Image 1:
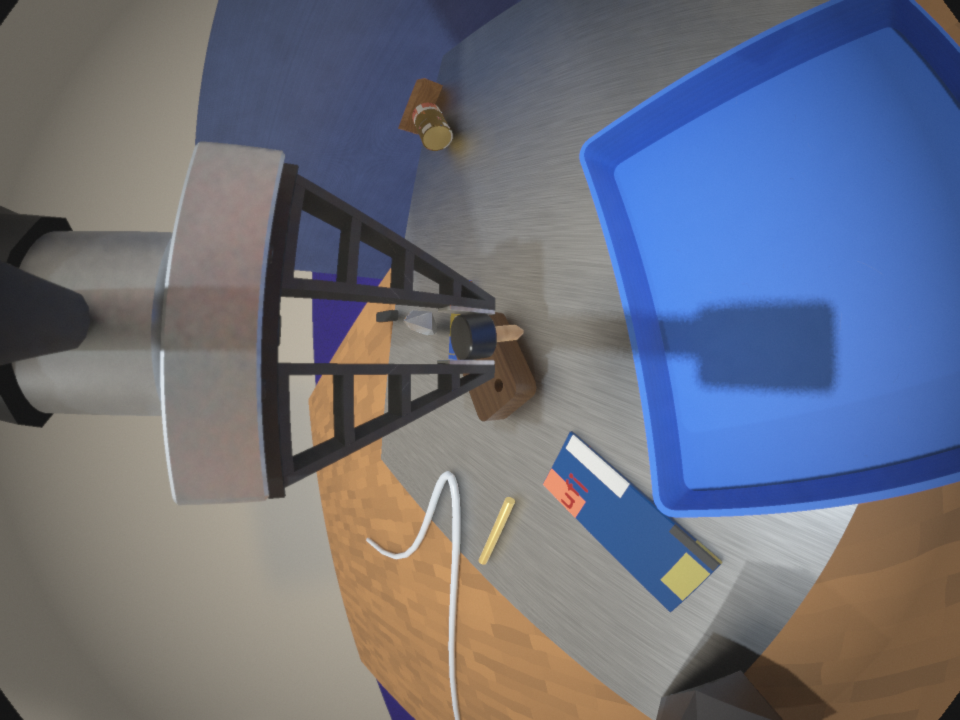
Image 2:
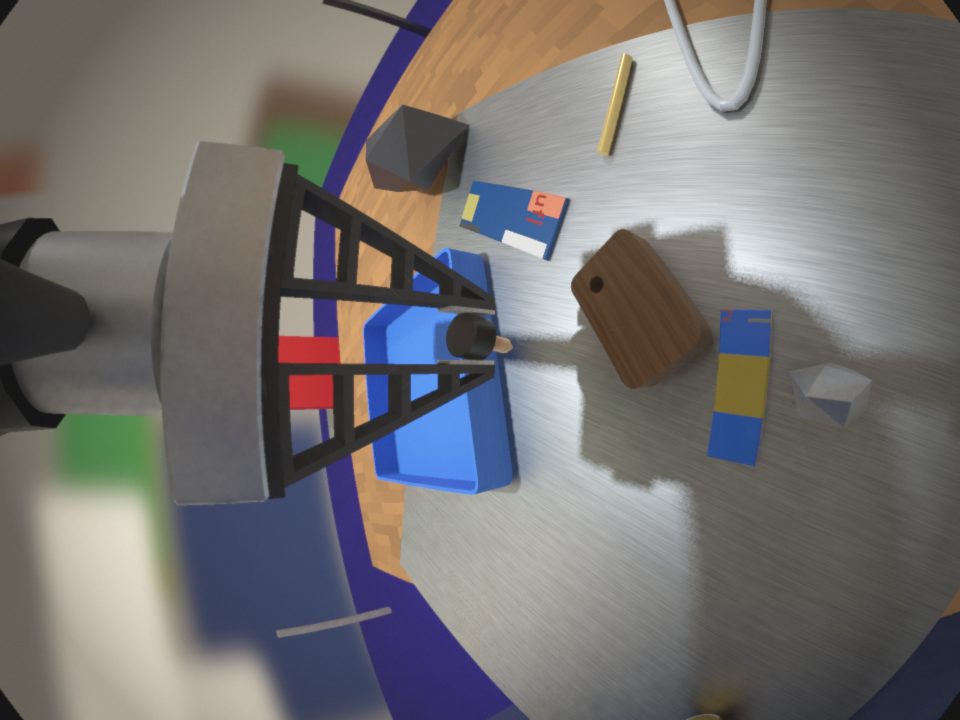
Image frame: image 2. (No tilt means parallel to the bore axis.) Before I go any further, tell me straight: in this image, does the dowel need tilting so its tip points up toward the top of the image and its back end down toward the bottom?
Yes

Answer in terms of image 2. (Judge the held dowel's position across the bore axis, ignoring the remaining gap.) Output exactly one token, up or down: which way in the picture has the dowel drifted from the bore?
down

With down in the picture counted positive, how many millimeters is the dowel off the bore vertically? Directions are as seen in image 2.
31.5 mm

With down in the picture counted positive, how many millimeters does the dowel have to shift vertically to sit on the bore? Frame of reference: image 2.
-31.5 mm

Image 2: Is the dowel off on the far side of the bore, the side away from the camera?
Yes

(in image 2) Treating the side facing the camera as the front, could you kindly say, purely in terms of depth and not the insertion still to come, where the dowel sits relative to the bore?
Behind it

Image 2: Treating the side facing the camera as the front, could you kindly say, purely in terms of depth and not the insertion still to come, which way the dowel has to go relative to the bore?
Toward the front

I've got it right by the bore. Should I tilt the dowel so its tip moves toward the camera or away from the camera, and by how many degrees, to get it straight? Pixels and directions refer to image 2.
Tip toward the camera, 5°

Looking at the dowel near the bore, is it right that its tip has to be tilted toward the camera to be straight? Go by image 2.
Yes

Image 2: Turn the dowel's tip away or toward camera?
toward
